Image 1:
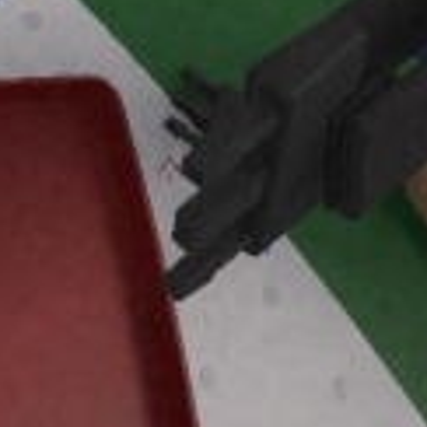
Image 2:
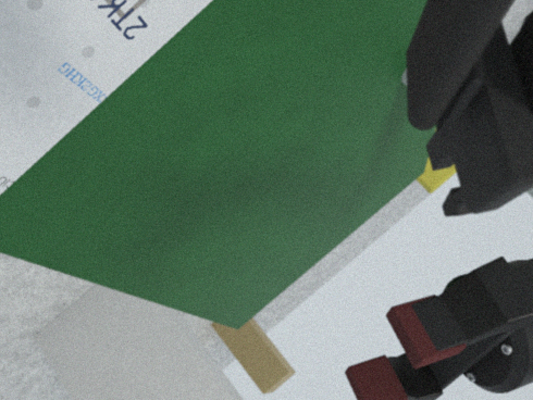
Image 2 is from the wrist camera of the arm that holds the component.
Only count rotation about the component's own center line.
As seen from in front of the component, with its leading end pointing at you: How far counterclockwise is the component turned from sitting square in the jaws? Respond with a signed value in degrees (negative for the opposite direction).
-14.3
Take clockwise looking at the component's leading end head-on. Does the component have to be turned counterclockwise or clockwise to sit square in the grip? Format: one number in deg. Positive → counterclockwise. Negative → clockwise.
14.3
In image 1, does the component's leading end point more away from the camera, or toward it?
Toward
